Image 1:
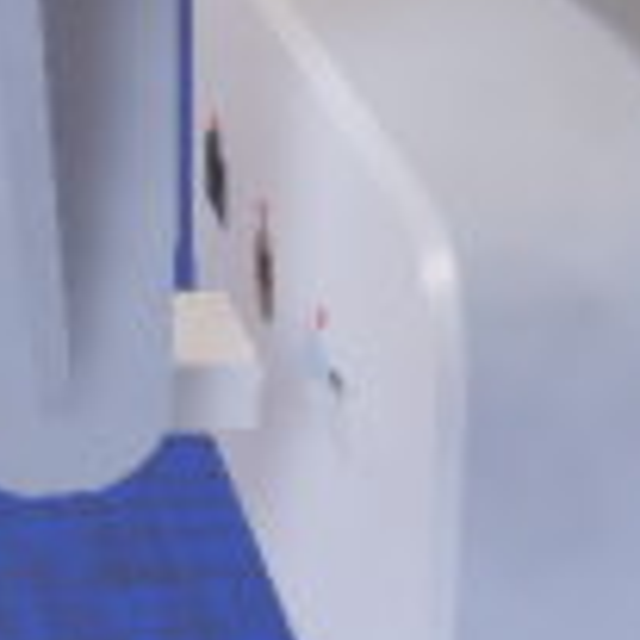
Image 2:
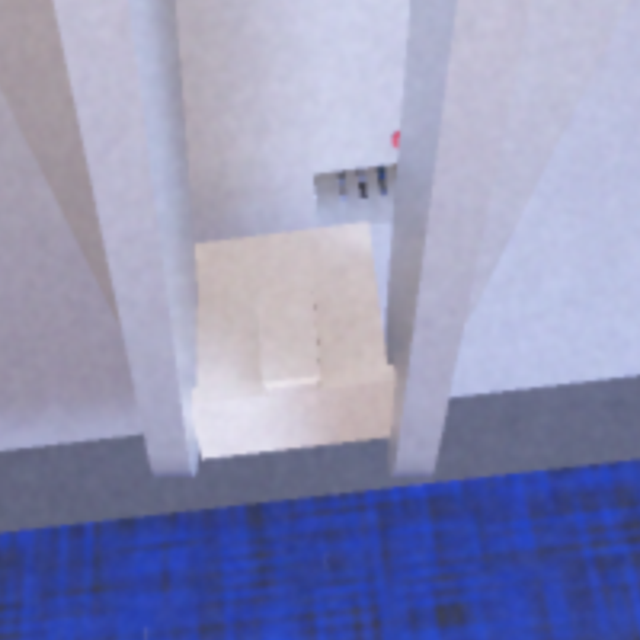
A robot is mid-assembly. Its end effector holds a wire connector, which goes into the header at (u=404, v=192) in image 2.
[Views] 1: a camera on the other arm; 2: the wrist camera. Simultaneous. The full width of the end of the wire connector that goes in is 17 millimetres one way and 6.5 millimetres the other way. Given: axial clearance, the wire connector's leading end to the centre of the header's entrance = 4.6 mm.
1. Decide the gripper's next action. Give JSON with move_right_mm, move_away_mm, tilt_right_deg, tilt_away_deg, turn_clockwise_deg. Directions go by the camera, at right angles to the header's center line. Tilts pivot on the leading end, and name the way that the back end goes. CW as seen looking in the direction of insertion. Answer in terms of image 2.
{"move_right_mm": 12.5, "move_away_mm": -2.0, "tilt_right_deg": 0, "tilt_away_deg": 2, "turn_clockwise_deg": 0}
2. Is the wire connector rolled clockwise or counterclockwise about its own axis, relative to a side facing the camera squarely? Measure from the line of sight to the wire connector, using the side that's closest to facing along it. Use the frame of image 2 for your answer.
counterclockwise
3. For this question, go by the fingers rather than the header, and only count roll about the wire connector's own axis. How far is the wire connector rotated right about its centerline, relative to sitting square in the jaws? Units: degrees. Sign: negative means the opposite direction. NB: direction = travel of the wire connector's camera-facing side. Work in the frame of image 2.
-7
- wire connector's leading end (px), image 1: (245, 358)
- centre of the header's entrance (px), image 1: (322, 386)
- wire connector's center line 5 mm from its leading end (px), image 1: (191, 360)
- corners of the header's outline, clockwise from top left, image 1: (303, 310), (345, 389), (343, 465), (302, 383)
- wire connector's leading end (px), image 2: (285, 257)
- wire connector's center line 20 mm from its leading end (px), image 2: (296, 401)
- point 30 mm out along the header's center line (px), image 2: (440, 419)
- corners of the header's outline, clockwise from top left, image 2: (313, 174), (493, 150), (492, 209), (319, 231)
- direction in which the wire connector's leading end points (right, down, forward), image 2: [-0.05, -0.82, 0.58]
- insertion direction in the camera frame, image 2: [-0.06, -0.84, 0.54]
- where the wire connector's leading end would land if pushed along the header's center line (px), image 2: (282, 226)
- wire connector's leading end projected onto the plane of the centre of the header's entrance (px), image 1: (294, 355)
